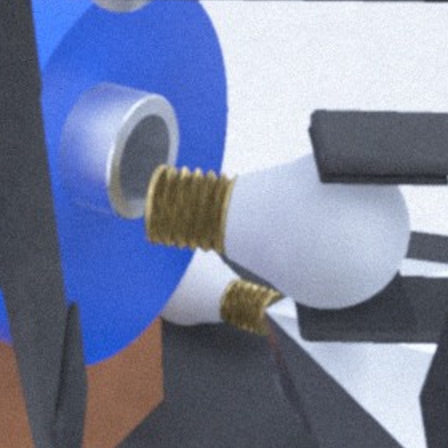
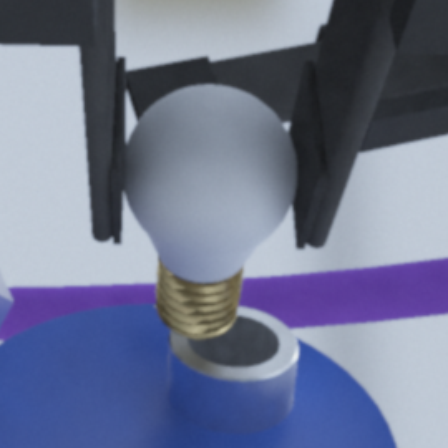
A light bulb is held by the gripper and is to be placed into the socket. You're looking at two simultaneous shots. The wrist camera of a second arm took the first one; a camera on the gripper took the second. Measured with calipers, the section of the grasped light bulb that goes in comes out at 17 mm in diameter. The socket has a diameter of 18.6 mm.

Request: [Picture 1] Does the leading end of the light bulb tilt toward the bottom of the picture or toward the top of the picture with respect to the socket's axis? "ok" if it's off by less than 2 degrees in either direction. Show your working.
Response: Leading end at x=155, y=204
50 mm back along its center line: x=400, y=240
If it were straight, that would be at x=380, y=276
The difference has a component of 40.1 px toward the top of the picture
At about 5.38 px/mm, that's 40.1 / 5.38 = 7.5 mm
Its rear end leans asin(7.5 / 50) = 9° that way, so its leading end points toward the bottom of the picture
Answer: Down
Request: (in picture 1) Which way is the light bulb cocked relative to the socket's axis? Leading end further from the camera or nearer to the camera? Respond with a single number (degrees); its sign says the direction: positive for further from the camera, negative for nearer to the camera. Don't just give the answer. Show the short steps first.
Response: If it were straight, the light bulb would be seen about 60° from end-on
It's seen about 75° from end-on
Its rear end leans 75 - 60 = 15° further from the camera, so its leading end points nearer to the camera
Answer: -15
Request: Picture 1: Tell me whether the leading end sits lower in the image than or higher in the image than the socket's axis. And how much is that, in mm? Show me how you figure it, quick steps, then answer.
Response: Leading end at x=155, y=204, socket at x=145, y=159
Gap along the axis ≈ 4.8 mm
Pushed straight in, it lands at x=136, y=198
Its miss has a component of 39.7 px toward the bottom of the picture
Scale that way ≈ 4.91 px/mm
Offset = 39.7 / 4.91 = 8.1 mm
Answer: Lower, 8.1 mm
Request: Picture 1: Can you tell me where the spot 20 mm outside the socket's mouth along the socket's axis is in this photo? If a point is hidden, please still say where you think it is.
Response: x=228, y=184
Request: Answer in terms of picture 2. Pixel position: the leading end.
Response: x=196, y=308
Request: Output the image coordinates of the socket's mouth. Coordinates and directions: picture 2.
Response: x=233, y=339
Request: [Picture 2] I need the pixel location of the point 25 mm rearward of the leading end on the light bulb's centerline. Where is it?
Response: x=204, y=218
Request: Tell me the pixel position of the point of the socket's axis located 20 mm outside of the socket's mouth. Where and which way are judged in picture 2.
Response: x=239, y=251
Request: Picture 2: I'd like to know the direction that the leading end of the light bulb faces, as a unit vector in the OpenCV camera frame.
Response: [-0.01, 0.79, 0.61]
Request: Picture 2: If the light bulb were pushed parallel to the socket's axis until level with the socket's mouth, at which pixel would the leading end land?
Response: x=195, y=329
